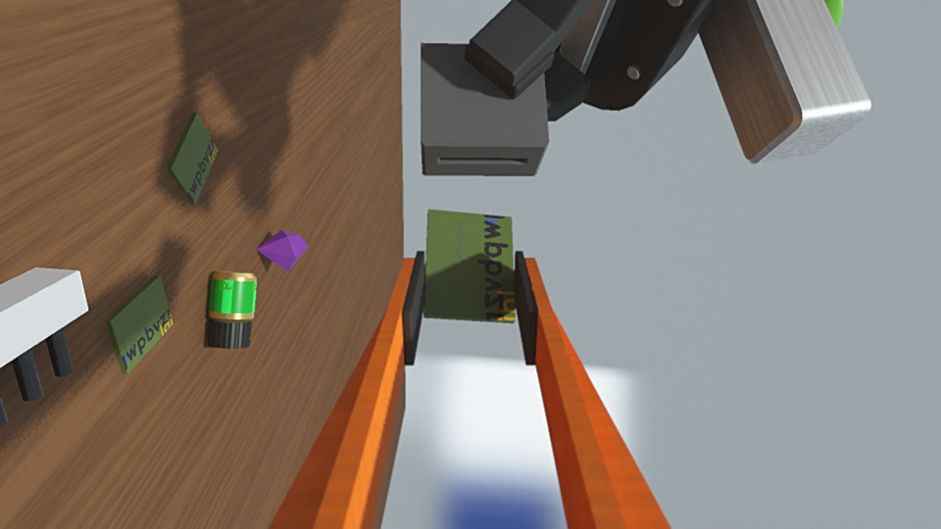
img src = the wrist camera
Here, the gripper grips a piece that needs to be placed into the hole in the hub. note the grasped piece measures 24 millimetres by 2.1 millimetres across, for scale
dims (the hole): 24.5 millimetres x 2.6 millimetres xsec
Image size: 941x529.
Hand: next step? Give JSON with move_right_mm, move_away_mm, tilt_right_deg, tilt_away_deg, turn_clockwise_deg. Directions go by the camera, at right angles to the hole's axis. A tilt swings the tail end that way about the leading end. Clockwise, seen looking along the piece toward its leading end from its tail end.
{"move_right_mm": 4.2, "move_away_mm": -4.8, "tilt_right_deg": 1, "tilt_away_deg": 10, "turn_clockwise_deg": -7}
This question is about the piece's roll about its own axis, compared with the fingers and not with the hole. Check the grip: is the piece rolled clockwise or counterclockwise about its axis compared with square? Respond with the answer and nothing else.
Clockwise
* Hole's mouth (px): [482, 161]
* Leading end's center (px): [469, 214]
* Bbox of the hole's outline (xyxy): [439, 158, 526, 163]
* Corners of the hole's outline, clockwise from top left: [439, 158], [526, 159], [524, 163], [439, 162]
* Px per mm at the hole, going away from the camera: 1.7
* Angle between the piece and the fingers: 41 degrees
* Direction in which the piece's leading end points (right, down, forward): [0.00, -0.90, 0.45]
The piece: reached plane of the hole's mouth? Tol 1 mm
No
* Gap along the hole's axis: 14.3 mm
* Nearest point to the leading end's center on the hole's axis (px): [484, 207]
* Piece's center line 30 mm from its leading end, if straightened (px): [472, 317]
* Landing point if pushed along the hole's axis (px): [468, 169]
